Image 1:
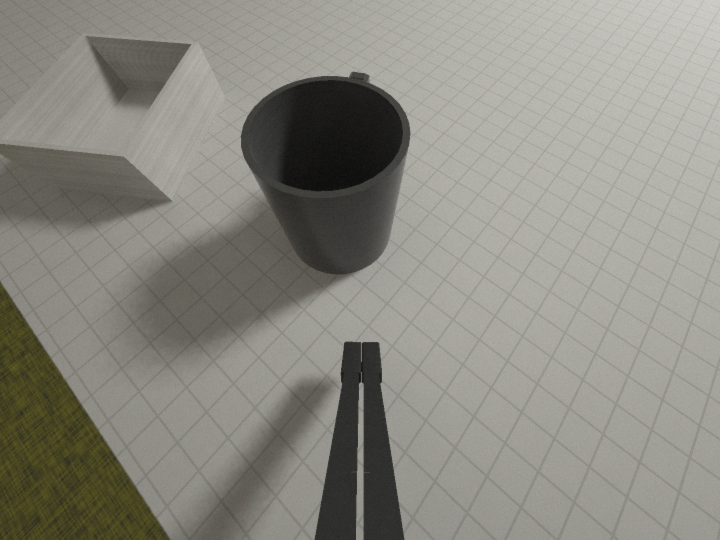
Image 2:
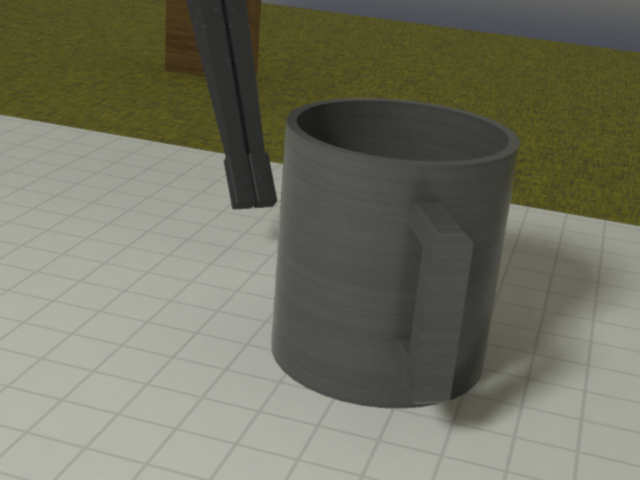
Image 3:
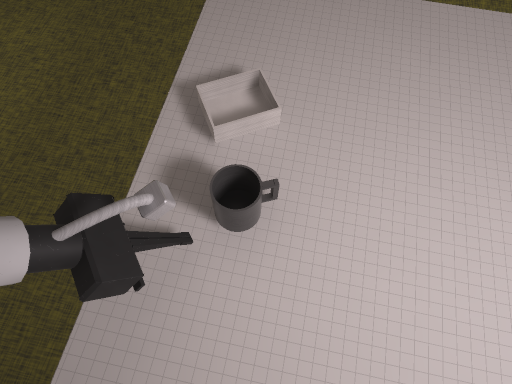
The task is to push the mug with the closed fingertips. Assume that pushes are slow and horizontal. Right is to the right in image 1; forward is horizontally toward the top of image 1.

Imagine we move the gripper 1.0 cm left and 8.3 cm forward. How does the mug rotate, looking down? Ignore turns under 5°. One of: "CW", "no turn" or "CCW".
no turn

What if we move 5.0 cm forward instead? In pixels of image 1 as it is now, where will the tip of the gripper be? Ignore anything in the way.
(361, 264)

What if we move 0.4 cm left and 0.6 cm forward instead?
(355, 336)
